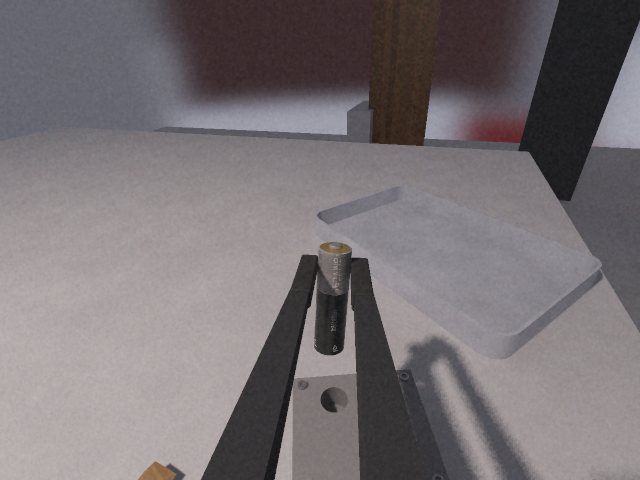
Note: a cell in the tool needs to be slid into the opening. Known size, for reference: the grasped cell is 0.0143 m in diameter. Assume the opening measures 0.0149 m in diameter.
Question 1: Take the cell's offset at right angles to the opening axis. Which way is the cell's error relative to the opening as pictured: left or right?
Left
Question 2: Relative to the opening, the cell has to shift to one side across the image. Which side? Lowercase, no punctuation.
right
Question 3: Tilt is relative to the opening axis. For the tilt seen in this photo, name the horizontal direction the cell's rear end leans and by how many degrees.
Right, 5°
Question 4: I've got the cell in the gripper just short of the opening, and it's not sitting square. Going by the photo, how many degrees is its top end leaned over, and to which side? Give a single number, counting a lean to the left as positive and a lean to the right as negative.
-5°
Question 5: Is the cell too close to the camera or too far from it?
Too close
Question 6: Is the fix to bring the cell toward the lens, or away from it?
Away from the lens, 1 mm.
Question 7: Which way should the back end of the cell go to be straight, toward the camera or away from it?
Toward the camera, by 11°.
